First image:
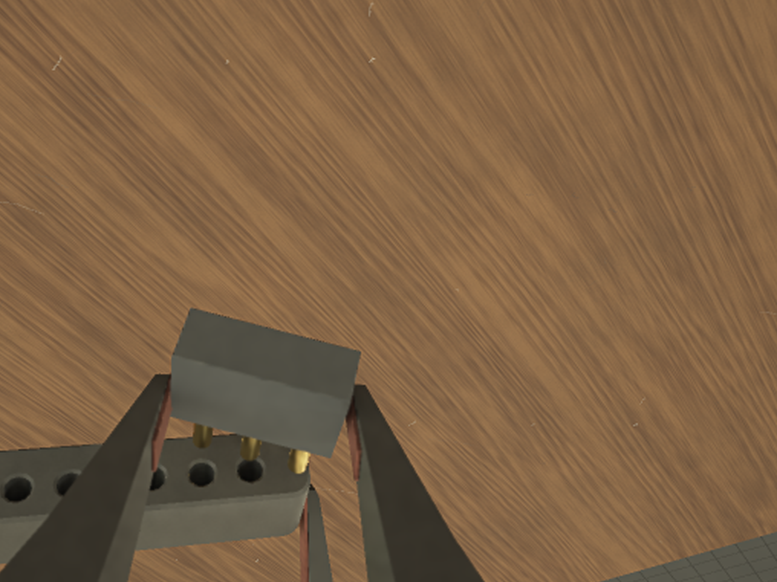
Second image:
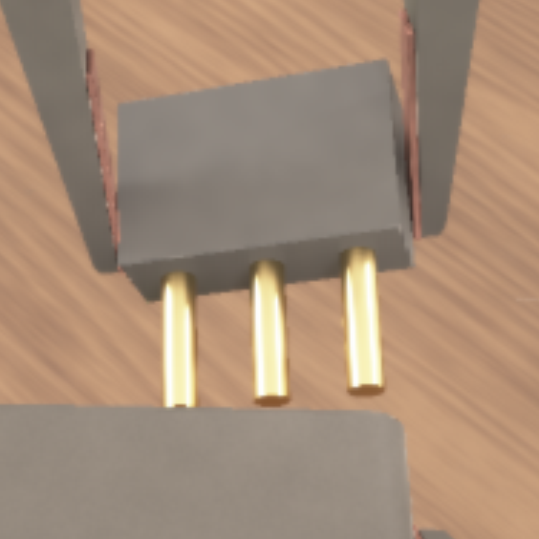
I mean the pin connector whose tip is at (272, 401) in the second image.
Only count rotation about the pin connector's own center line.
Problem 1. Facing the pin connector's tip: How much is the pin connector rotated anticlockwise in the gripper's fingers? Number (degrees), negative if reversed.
11

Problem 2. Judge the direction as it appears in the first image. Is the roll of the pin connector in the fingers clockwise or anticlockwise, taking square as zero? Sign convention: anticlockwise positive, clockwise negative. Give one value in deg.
-11

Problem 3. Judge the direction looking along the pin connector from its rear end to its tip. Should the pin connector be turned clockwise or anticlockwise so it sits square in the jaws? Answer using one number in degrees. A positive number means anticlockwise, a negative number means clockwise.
11

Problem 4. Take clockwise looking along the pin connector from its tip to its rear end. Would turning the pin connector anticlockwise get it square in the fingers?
No
